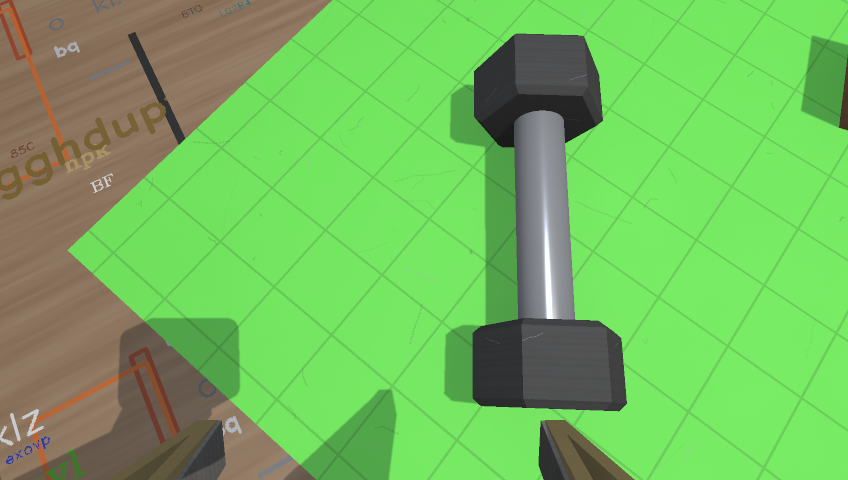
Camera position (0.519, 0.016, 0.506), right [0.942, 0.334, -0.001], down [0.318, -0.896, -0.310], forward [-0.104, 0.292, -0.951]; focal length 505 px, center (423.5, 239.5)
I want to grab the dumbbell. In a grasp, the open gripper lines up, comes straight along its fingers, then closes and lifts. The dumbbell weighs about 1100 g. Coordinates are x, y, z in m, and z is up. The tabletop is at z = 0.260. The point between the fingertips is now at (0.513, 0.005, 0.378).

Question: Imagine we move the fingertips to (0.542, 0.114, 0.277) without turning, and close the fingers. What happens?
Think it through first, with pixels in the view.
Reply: Open fingertips: (461, 219) and (614, 219)
Their height above the table: 0.017 m
Way in: clear.
The fingers overlap it by 0.028 m from their tips.
Width at the pads: 0.024 m
Once gripped, the pads press on it head-on.
Weight: about 1100 g
Center of mass: (542, 219)
The pads can hold that.
Answer: It's held firmly, and lifts cleanly.

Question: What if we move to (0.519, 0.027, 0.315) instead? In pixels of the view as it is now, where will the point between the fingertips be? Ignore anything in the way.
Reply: (433, 373)

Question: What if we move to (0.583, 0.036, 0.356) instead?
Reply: (659, 414)

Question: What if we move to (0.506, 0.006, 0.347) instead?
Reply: (370, 423)
